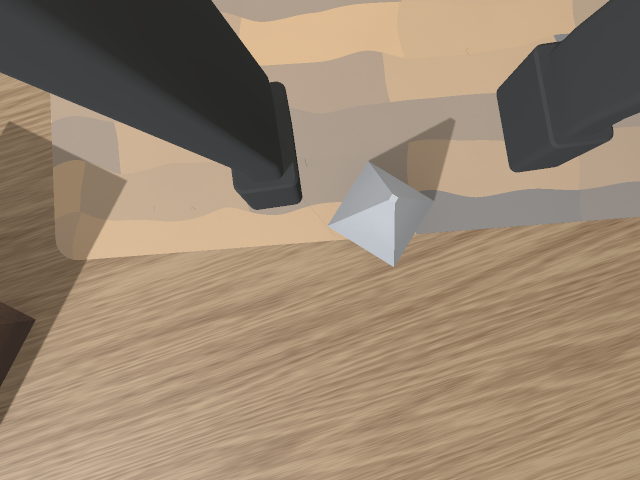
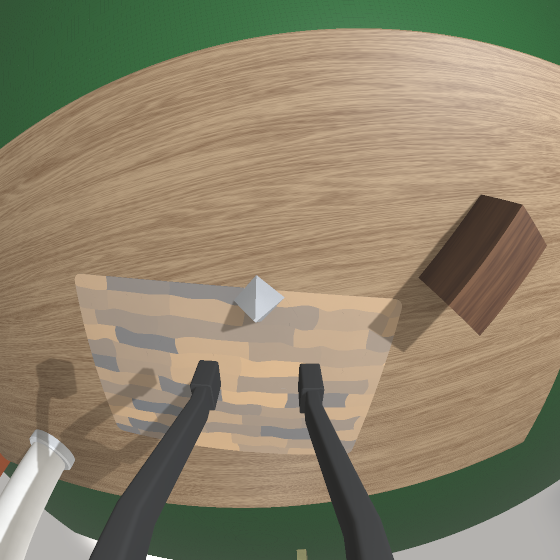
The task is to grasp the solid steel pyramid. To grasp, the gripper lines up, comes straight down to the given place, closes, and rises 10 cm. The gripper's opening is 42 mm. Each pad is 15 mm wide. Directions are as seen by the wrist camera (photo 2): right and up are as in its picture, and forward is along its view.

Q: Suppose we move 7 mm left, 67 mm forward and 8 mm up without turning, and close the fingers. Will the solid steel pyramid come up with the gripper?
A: No

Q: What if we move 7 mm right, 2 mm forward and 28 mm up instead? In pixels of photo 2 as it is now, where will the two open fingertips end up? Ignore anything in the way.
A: (232, 322) and (312, 324)

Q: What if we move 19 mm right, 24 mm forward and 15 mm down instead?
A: (259, 385) and (326, 385)
